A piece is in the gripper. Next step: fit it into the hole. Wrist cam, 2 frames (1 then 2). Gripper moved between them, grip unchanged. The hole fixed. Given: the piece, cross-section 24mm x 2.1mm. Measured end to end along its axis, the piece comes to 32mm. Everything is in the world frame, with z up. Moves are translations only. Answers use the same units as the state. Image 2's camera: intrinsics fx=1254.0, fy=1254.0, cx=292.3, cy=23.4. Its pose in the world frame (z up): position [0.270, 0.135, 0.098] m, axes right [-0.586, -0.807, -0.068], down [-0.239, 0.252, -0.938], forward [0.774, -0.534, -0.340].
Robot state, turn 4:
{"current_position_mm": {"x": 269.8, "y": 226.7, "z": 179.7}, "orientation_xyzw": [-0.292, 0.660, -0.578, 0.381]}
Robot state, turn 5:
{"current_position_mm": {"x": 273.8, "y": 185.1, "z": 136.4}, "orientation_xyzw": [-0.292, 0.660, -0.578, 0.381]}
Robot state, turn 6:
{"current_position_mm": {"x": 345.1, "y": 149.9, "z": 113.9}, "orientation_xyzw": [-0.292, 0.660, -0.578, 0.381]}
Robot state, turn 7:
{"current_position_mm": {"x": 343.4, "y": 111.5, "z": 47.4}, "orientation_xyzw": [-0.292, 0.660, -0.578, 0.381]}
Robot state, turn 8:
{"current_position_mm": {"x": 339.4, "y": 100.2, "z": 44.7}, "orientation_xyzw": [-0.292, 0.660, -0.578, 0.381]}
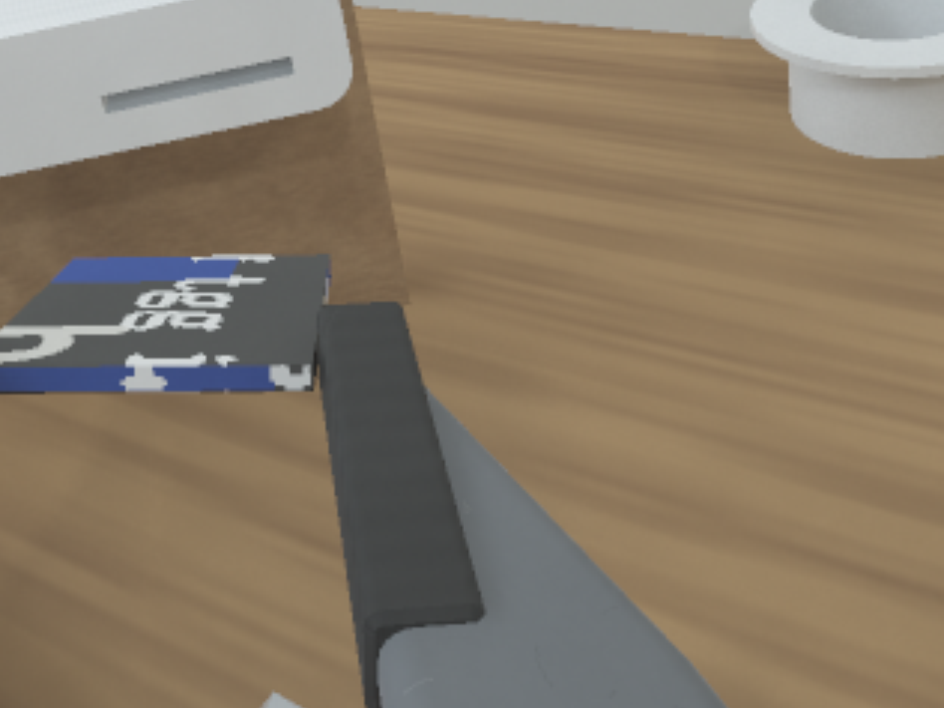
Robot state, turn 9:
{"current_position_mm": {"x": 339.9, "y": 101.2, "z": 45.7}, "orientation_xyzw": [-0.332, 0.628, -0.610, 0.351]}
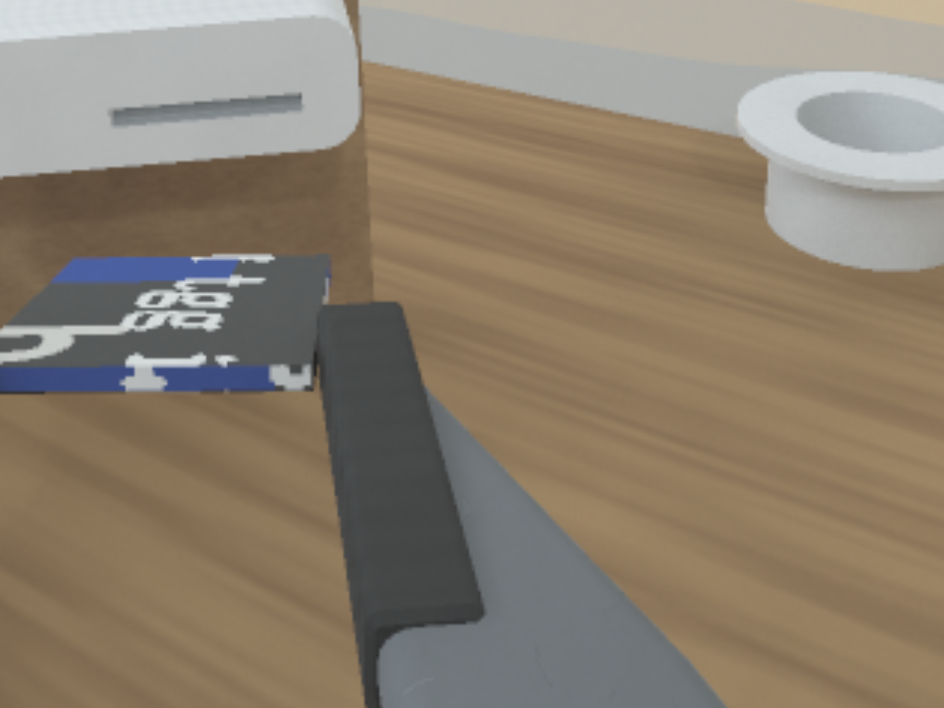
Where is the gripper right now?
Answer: {"x": 339.9, "y": 101.2, "z": 45.7}
